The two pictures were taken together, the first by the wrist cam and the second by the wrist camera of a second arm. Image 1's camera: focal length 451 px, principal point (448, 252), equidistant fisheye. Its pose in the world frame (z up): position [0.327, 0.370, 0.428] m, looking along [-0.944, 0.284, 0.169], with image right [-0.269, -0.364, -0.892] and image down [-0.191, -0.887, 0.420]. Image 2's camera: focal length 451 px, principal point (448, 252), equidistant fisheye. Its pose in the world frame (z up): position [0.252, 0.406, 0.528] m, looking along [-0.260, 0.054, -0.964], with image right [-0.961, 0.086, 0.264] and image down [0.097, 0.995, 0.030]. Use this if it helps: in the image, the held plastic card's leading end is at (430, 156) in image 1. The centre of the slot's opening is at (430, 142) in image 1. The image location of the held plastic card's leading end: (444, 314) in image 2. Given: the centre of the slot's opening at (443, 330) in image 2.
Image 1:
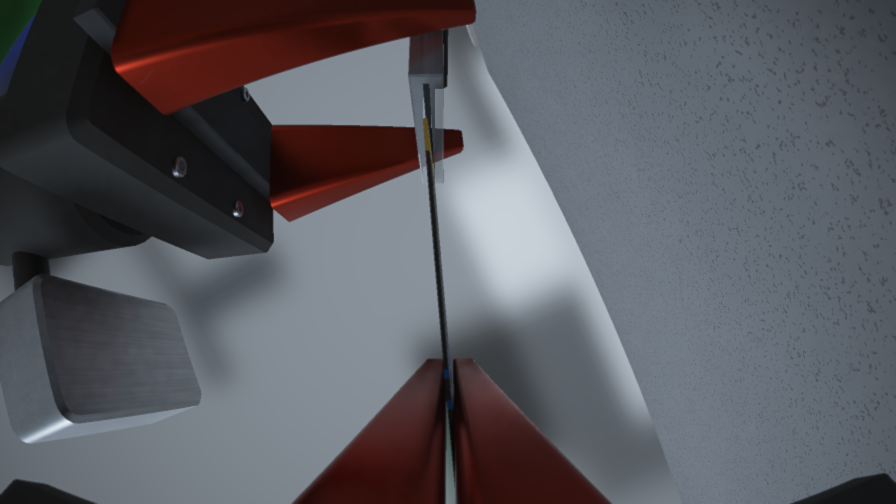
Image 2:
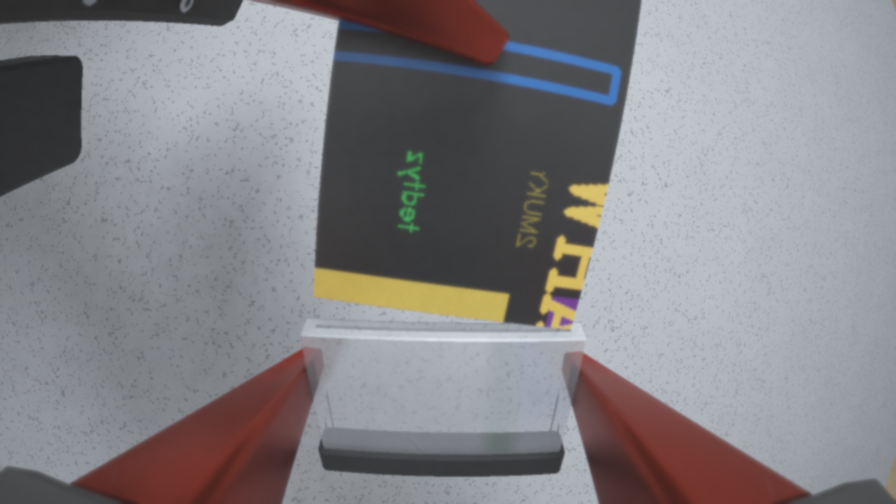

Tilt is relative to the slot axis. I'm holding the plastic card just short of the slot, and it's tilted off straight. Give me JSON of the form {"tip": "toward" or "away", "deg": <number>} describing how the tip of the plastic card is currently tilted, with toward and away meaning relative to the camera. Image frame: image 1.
{"tip": "toward", "deg": 7}

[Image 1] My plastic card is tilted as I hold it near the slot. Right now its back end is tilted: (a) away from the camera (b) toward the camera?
a

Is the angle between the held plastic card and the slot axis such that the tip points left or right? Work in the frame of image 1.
Left

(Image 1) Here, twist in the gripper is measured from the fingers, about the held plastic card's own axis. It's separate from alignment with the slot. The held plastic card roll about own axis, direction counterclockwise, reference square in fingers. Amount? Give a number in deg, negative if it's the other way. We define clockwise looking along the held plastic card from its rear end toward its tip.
0

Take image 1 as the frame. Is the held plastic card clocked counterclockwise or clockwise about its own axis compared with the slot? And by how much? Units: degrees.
Counterclockwise, 1 degree
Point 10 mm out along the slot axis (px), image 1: (429, 180)
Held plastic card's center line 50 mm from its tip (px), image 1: (447, 362)
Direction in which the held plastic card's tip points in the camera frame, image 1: [-0.09, -0.99, 0.07]
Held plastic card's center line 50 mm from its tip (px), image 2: (486, 59)
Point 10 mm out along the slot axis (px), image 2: (443, 287)
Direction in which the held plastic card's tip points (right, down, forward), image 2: [-0.15, 0.93, 0.33]
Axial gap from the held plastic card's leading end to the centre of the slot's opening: 3.7 mm
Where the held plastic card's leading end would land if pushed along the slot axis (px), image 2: (444, 330)
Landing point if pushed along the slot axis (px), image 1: (430, 143)
